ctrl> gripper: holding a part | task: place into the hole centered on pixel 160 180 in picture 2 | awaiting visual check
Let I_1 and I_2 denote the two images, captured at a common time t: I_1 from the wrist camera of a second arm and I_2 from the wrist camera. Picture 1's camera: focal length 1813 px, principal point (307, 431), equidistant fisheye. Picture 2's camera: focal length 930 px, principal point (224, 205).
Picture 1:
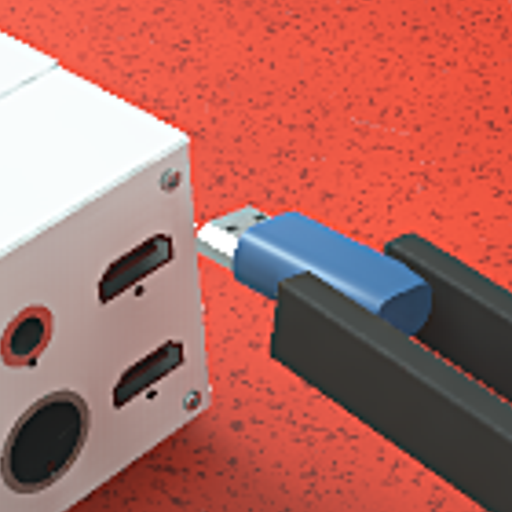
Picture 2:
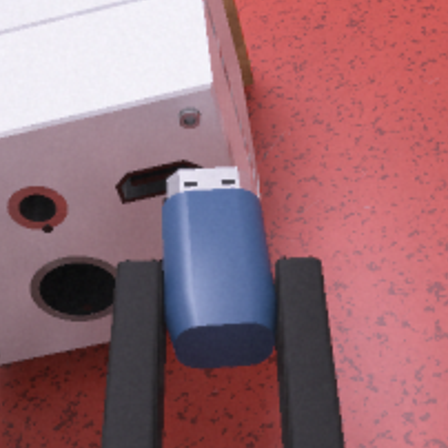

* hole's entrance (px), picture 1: (135, 265)
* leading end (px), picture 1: (226, 226)
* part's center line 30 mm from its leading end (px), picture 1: (364, 296)
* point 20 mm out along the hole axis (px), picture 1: (219, 317)
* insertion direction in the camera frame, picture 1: [-0.73, -0.46, 0.51]
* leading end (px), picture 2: (208, 178)
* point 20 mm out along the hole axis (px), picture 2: (163, 258)
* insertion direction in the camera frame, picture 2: [-0.08, -0.68, 0.73]
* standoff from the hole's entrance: 12 mm
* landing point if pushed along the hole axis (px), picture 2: (203, 134)
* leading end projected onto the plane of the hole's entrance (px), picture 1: (176, 197)
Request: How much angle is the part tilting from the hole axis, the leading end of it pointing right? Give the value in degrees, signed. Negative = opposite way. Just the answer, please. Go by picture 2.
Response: 0
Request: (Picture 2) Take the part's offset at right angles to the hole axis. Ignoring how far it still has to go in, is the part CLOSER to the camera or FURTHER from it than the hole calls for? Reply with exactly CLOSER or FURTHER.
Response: CLOSER
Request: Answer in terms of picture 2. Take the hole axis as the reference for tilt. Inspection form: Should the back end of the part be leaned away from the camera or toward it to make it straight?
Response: The back end should be leaned 3° away from the camera.
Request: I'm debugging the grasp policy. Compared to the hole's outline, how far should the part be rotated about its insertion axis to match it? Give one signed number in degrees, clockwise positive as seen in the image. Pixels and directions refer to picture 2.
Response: -12°
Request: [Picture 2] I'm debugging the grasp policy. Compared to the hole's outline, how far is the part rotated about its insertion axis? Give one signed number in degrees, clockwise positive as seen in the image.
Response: 12°
